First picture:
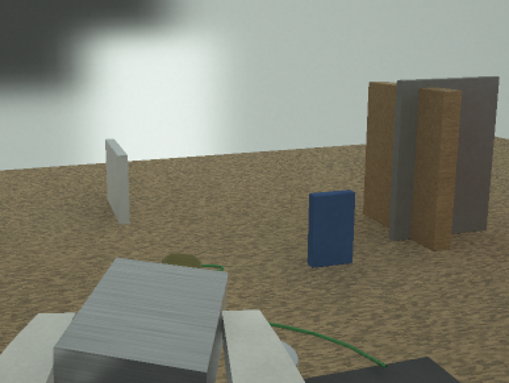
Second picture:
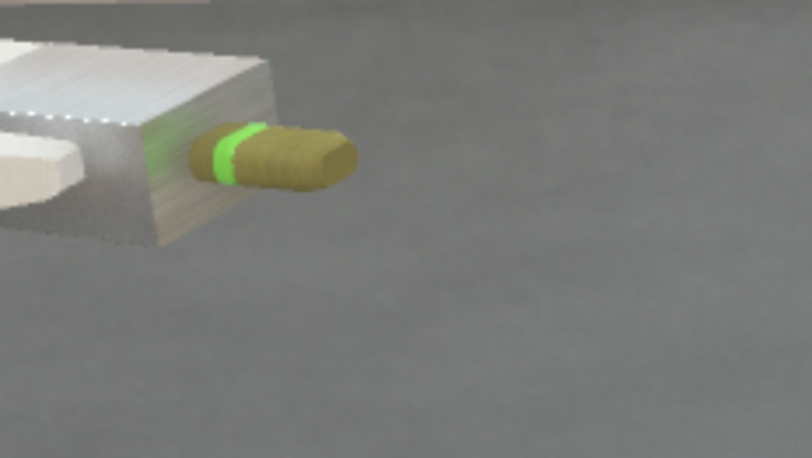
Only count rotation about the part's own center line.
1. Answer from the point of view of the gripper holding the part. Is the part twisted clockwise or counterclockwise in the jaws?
Clockwise
